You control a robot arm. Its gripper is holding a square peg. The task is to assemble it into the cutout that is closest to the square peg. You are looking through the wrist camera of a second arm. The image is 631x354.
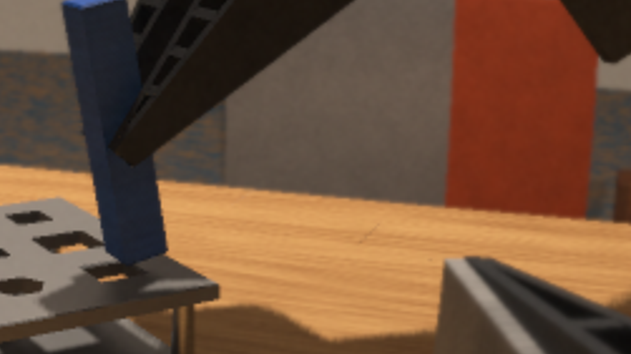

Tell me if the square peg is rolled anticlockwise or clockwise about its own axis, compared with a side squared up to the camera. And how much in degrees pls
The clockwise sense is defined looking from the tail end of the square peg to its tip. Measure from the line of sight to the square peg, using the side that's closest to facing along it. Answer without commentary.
anticlockwise, 23°

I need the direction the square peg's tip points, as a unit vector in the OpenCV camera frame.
[0.17, 0.94, 0.28]

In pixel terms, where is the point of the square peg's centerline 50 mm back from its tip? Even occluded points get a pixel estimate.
(98,28)

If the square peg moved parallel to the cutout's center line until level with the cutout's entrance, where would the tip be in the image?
(136,270)

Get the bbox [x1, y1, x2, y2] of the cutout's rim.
[81, 259, 146, 280]

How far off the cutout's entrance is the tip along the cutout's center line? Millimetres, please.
4.0 mm

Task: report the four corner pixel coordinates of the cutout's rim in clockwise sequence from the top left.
(81,266), (123,259), (146,272), (103,280)

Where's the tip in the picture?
(137,253)

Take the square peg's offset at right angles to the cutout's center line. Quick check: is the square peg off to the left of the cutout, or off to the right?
It's off to the right.

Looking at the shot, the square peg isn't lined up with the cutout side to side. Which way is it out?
Right

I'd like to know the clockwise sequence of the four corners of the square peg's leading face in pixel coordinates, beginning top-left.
(109,254), (146,241), (165,253), (127,266)

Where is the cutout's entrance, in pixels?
(113,269)

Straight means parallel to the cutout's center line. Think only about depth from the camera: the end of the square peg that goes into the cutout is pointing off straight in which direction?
Away from the camera

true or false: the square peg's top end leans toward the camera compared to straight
true
